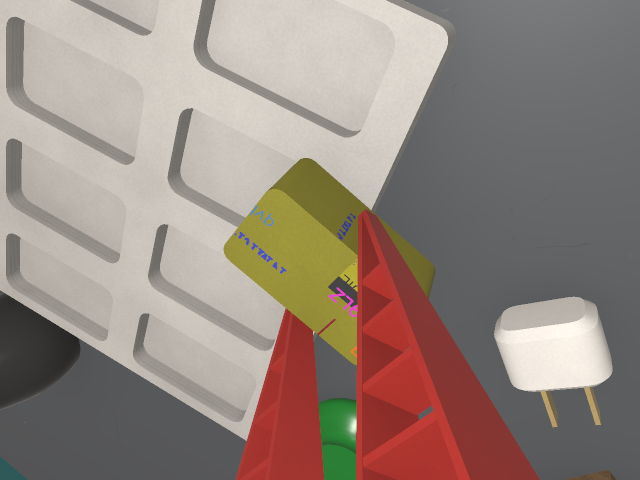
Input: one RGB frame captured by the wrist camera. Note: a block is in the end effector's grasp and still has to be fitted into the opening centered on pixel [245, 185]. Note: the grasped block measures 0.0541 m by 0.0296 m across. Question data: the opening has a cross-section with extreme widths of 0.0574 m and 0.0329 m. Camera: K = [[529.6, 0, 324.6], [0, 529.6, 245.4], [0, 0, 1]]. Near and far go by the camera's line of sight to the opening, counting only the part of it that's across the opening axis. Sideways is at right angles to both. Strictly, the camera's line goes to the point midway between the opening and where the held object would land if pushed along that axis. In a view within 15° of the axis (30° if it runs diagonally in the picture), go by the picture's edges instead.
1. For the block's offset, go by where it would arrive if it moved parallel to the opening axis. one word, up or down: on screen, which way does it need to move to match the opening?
up
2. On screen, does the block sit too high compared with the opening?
No
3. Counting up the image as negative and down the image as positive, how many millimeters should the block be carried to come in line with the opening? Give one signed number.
-34.6 mm
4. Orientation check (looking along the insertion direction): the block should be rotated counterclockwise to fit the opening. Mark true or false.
True
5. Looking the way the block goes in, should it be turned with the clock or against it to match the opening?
Against it
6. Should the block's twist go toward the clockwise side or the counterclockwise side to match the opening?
counterclockwise
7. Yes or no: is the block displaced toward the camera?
Yes
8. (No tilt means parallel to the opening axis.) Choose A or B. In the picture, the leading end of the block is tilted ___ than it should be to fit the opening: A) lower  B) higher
B
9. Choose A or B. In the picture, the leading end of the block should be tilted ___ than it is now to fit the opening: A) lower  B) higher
A
